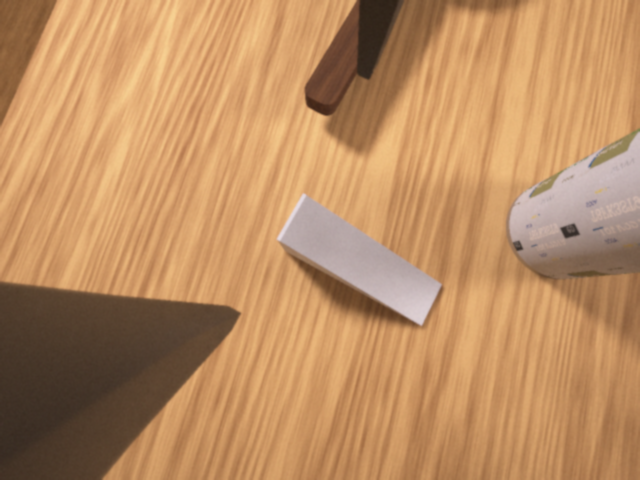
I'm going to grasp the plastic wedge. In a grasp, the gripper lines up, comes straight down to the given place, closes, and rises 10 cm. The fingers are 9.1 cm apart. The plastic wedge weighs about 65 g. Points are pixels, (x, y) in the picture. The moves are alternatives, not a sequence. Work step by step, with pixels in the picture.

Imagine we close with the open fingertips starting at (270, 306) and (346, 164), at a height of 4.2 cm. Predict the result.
Way in: clear.
Between the pads: nothing. They close 0.2 cm short of it.
Answer: The fingers miss it, and close on air.

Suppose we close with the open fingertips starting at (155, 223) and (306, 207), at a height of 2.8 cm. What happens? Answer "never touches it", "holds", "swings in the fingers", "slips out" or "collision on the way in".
Way in: a finger hits the plastic wedge at (304, 197).
Answer: collision on the way in

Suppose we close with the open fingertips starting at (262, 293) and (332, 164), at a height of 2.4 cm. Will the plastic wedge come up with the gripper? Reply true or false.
Way in: clear.
The fingers overlap it by 2.0 cm from their tips.
Width at the pads: 2.9 cm
Once gripped, the pads press on it head-on.
Weight: about 65 g
Center of mass: (343, 253), 3.2 cm horizontally from the middle of where it's gripped
The pads can hold that.
Answer: true
